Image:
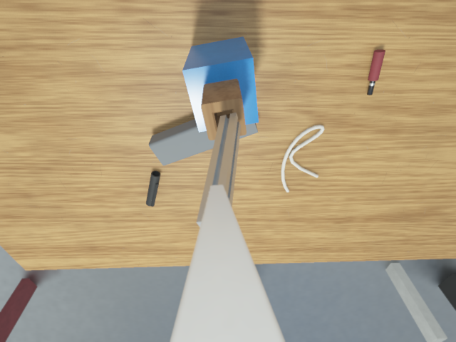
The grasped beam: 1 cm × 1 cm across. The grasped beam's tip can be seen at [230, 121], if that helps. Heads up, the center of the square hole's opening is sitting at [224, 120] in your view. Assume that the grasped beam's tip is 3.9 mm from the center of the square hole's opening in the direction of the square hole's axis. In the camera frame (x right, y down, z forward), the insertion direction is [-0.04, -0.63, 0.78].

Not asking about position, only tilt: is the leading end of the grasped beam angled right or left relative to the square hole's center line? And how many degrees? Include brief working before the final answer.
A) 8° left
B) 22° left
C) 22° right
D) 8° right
Leading end at [230, 121]
30 mm back along its center line: [225, 154]
If it were straight, that would be at [233, 148]
The difference has a component of 8.5 px left
At about 1.95 px/mm, that's 8.5 / 1.95 = 4.4 mm
Its tail end leans asin(4.4 / 30) = 8° that way, so its leading end points right
So: D
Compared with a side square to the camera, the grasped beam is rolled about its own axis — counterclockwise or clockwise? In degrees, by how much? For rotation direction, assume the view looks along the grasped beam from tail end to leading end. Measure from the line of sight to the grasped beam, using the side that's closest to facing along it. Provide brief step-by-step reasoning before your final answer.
Across its leading end, its midline runs from [223, 122] to [238, 119]
Square to the camera, that would run from [222, 119] to [238, 122]
So it's rolled about 26° counterclockwise
So: counterclockwise, 26°
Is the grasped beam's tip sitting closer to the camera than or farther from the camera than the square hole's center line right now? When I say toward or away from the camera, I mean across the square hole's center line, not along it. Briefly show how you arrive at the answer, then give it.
Leading end at [230, 121], square hole at [224, 120]
Gap along the axis ≈ 3.9 mm
Pushed straight in, it lands at [230, 118]
Its miss has a component of 1.9 px closer to the camera
Scale that way ≈ 1.47 px/mm
Offset = 1.9 / 1.47 = 1.3 mm
So: closer
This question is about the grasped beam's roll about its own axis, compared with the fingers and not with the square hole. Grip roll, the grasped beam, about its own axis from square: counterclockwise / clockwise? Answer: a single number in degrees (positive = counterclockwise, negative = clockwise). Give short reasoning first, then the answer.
Across its leading end, its midline runs from [223, 122] to [238, 119]
Square in the fingers, that would run from [222, 121] to [239, 121]
So it's rolled about 17° counterclockwise
So: 17
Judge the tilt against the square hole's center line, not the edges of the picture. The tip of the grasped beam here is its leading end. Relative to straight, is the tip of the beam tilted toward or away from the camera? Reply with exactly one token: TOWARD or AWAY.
TOWARD
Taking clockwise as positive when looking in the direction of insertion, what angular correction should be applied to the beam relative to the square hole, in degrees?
9°
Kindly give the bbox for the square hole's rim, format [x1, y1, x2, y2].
[213, 110, 234, 129]
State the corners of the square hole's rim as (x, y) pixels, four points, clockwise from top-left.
[213, 113], [232, 110], [234, 127], [217, 129]
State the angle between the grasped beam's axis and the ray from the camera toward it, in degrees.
34°
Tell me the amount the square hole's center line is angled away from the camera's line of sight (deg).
27°
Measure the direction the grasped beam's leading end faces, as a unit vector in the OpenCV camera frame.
[0.10, -0.71, 0.69]
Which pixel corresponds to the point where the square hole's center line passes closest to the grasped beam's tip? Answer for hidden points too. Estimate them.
[224, 123]
